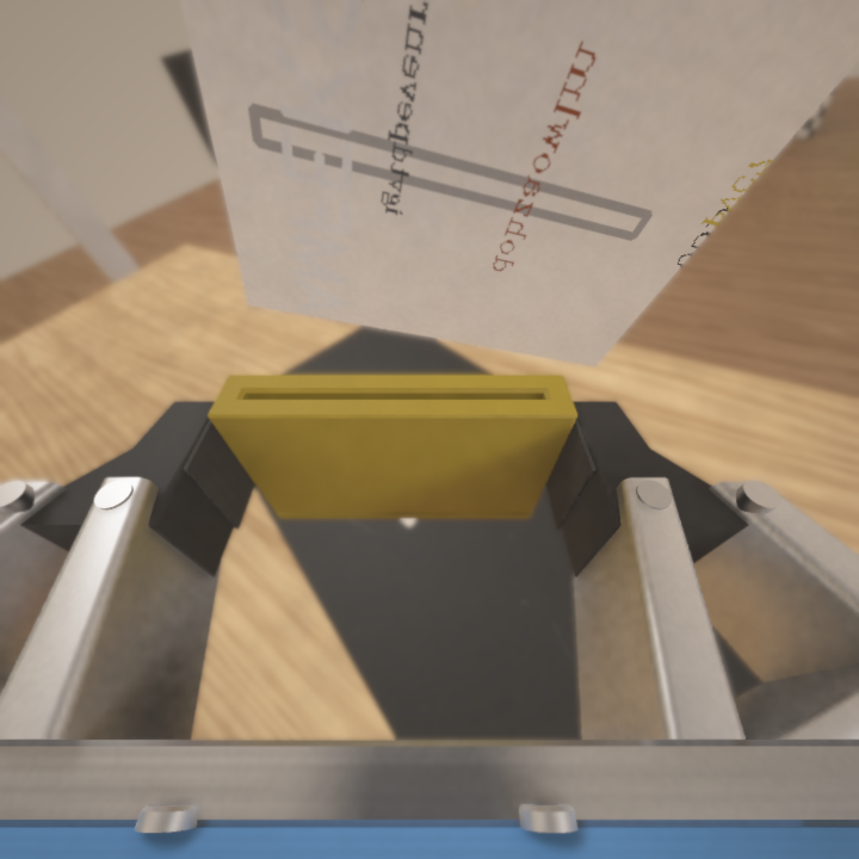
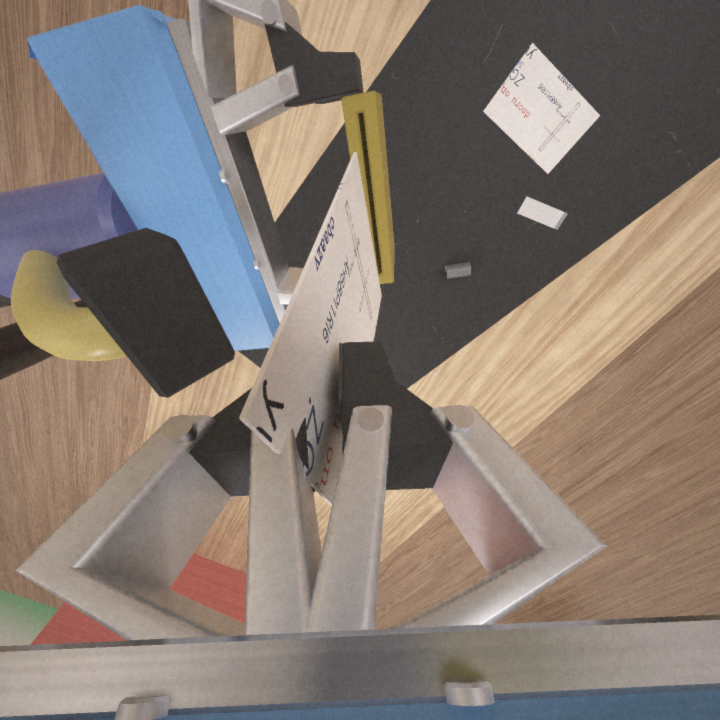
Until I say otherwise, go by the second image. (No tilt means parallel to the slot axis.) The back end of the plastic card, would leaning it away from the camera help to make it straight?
No

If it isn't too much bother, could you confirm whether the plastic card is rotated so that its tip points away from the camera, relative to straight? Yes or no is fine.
No

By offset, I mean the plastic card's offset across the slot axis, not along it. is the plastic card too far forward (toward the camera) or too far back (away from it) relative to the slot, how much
too far back, 7.2 mm

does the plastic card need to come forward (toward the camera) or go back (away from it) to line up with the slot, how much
forward, 7.2 mm

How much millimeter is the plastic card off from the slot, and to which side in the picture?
2.2 mm to the right

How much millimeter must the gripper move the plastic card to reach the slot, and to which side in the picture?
2.2 mm to the left

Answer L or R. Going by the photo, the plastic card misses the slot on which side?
R

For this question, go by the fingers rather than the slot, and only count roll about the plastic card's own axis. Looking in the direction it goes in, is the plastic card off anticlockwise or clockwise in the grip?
anticlockwise
